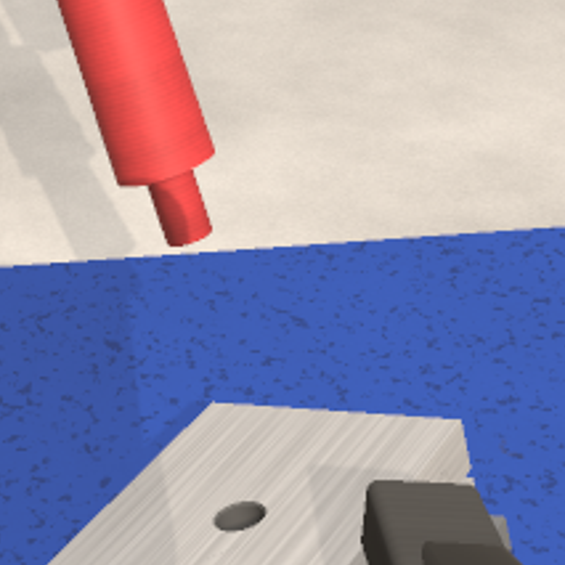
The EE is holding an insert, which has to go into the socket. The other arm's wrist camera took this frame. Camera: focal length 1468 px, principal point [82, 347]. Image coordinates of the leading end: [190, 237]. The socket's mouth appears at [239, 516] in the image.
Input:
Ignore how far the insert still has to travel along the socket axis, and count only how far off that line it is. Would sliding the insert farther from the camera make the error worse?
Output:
Yes

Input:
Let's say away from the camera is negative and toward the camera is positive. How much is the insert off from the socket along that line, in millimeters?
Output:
-1.5 mm

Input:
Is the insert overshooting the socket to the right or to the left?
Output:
right

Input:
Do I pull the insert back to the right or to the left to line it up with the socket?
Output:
left

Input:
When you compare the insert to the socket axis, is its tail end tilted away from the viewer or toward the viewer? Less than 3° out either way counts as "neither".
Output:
away

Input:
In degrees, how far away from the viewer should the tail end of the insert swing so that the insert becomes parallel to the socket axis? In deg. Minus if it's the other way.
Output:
-5

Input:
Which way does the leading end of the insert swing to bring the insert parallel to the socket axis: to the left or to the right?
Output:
left
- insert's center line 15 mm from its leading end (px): [144, 103]
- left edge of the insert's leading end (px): [167, 245]
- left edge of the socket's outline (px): [216, 522]
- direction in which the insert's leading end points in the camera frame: [0.33, 0.89, 0.30]
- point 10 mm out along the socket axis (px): [218, 441]

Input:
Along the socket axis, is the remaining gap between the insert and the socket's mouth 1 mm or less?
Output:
no
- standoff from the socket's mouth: 33.5 mm
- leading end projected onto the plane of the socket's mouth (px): [262, 503]
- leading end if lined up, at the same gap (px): [165, 249]
